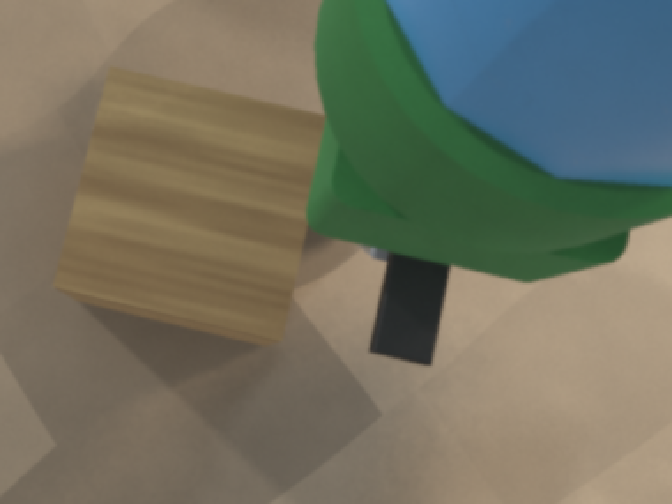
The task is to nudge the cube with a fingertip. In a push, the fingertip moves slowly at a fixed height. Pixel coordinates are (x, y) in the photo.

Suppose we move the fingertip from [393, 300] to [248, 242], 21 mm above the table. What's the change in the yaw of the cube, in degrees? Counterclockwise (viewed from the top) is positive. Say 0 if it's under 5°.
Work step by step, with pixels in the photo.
In the photo, it goes mostly left.
The center of mass is at [193, 217].
The push's line passes through the center of mass.
Pushing left, through the center of mass, slides it with almost no turn.
Answer: 0
